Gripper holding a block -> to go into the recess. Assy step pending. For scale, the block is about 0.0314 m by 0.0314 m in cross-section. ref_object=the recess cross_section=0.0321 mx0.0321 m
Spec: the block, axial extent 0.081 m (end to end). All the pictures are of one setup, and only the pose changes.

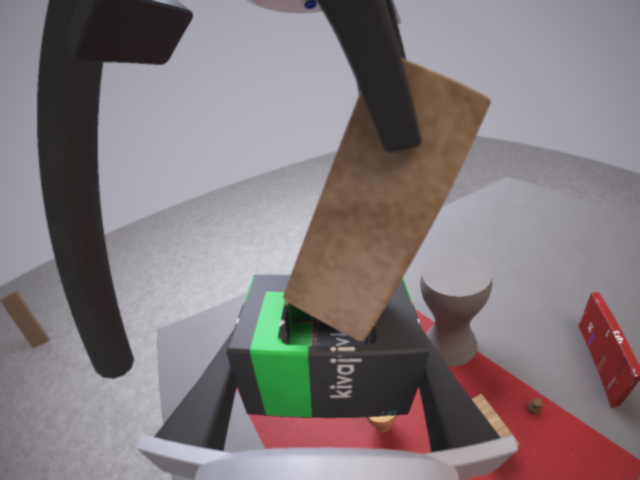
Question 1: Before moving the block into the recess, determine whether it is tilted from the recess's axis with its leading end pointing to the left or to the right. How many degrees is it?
20° left

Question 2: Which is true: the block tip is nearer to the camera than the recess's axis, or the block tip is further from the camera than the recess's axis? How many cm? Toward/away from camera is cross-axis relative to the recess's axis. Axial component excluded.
0.0 cm

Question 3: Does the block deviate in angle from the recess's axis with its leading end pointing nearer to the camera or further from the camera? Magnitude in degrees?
1° further

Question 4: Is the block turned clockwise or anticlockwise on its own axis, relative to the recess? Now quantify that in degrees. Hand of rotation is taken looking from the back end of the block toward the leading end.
20° clockwise
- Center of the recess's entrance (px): (327, 313)
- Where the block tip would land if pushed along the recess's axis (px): (335, 312)
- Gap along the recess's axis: 0.7 cm

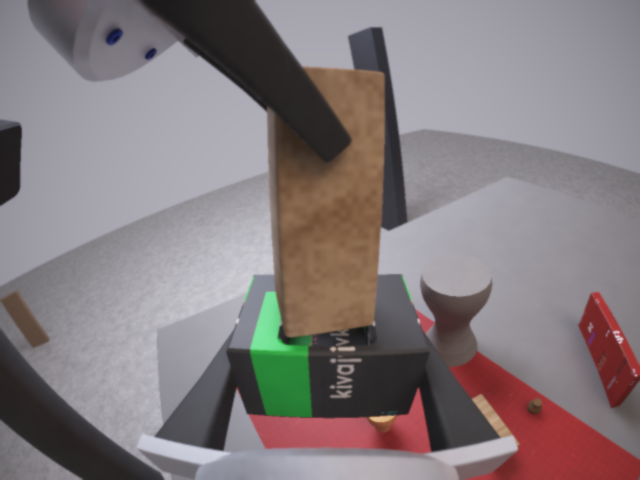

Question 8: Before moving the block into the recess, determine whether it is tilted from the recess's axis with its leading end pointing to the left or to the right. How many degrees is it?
0°

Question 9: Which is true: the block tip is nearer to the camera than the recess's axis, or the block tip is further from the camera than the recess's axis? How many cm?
0.0 cm

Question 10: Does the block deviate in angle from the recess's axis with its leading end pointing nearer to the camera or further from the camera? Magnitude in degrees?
7° nearer

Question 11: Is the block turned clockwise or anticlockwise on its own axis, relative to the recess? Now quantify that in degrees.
15° anticlockwise
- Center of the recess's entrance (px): (327, 313)
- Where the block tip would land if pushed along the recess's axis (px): (321, 313)
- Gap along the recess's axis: 0.2 cm

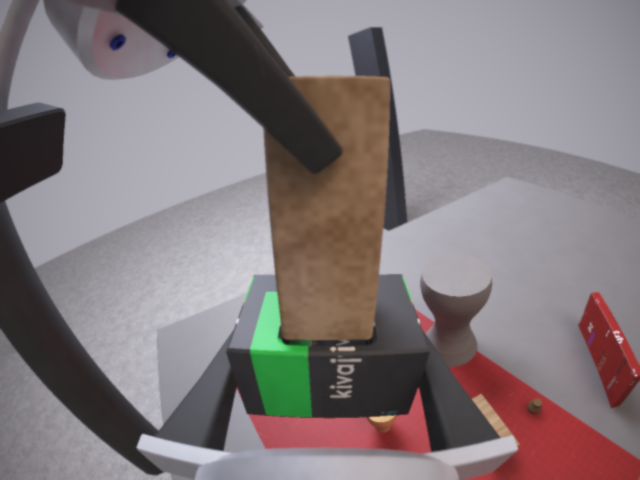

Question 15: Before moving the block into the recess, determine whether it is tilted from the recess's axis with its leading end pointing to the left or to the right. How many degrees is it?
0°

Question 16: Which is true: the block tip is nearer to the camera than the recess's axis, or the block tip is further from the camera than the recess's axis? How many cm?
0.0 cm

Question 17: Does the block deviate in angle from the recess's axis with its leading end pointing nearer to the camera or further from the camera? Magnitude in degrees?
0°

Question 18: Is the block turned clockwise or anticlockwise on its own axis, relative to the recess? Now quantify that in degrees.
0°
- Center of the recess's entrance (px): (327, 313)
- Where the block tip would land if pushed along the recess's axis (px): (327, 313)
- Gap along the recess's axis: 0.1 cm

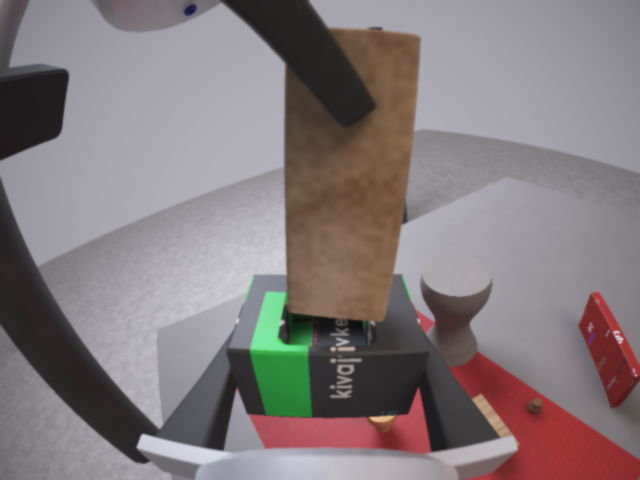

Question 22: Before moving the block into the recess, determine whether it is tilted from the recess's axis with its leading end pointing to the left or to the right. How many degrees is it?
3° left

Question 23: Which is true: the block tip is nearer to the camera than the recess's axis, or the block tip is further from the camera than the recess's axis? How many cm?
0.1 cm nearer

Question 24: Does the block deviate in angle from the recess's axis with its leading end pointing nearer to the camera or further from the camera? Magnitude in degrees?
1° further

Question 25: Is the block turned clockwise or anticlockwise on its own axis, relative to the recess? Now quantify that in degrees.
6° clockwise
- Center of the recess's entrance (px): (327, 313)
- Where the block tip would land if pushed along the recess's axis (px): (338, 315)
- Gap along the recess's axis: 1.2 cm

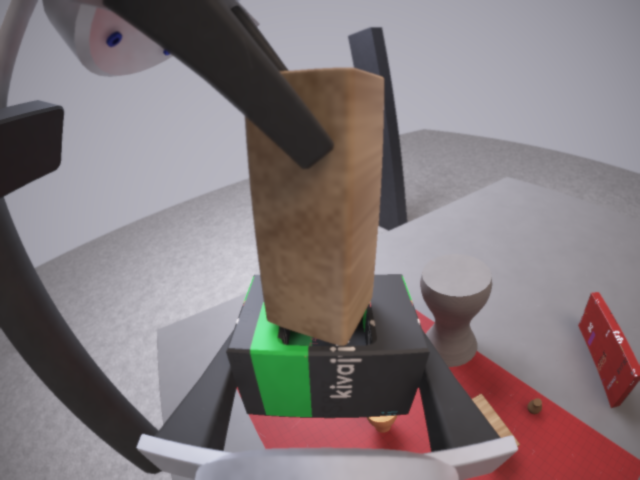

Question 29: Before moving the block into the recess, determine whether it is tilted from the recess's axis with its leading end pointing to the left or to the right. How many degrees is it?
0°

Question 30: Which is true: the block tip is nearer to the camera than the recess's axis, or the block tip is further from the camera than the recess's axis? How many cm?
0.0 cm

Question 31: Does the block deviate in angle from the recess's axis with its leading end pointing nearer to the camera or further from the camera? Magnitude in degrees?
0°

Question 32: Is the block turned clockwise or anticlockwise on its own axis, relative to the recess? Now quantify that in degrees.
24° clockwise
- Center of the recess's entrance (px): (327, 313)
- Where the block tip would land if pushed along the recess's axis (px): (321, 313)
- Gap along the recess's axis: 0.2 cm

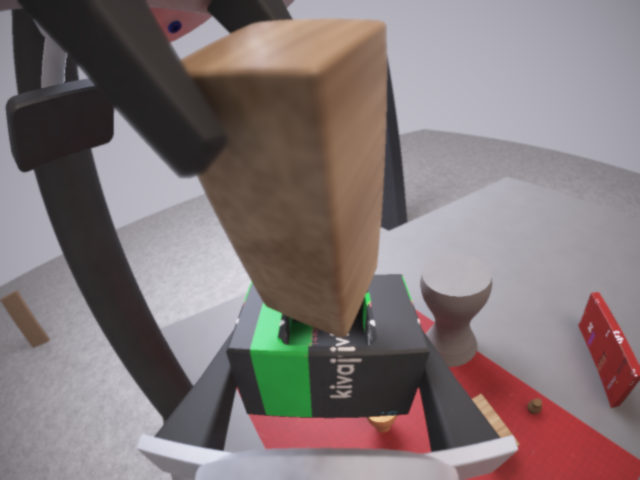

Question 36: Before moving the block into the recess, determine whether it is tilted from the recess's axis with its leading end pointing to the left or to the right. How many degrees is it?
5° right

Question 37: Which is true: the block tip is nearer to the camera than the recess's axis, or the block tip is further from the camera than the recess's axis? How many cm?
0.2 cm nearer

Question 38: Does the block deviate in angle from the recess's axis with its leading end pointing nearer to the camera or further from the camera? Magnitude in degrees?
25° further

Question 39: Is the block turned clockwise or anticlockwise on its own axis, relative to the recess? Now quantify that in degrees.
26° clockwise
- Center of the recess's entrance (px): (327, 313)
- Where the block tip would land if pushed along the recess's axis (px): (322, 315)
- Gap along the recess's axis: 1.4 cm
